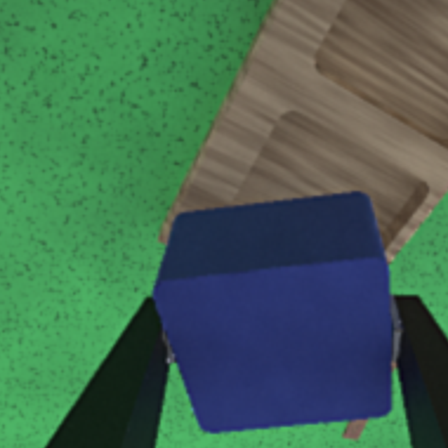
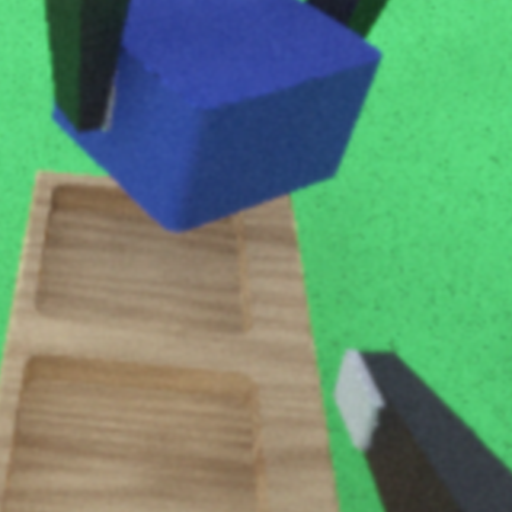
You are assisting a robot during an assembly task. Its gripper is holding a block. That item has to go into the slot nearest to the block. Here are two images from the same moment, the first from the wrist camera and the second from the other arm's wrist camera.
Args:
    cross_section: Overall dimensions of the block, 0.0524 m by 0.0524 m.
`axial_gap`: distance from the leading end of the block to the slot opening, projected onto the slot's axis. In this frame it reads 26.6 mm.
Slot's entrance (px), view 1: (317, 218)
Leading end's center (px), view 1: (282, 282)
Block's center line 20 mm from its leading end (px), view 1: (283, 327)
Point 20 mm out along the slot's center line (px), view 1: (324, 253)
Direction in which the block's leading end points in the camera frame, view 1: [-0.02, -0.61, 0.79]
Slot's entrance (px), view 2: (145, 252)
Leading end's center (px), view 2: (192, 145)
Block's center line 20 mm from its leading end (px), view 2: (209, 69)
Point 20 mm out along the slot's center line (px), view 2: (154, 190)
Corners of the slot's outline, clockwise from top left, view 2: (53, 181), (241, 198), (254, 336), (31, 316)
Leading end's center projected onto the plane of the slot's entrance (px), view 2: (176, 229)
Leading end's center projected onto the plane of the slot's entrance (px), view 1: (279, 232)

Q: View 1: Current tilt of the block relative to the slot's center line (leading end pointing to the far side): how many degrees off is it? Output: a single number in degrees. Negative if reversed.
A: 0.7

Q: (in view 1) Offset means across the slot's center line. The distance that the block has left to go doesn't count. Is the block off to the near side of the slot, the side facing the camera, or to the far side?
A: far

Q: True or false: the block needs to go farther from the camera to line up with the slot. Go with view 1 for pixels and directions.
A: False

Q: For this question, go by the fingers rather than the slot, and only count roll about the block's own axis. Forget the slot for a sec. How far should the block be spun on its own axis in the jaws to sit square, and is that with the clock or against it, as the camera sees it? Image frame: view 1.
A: 7.5 degrees with the clock

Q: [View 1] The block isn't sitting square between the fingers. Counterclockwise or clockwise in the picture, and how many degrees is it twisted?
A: Counterclockwise, 7.5°

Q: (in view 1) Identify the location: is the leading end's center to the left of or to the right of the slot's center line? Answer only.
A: Left

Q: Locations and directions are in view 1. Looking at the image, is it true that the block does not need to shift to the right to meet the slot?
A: No

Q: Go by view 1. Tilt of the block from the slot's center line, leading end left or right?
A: Right

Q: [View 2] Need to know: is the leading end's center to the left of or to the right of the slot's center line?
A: Right

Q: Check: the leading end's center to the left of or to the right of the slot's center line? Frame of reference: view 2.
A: Right
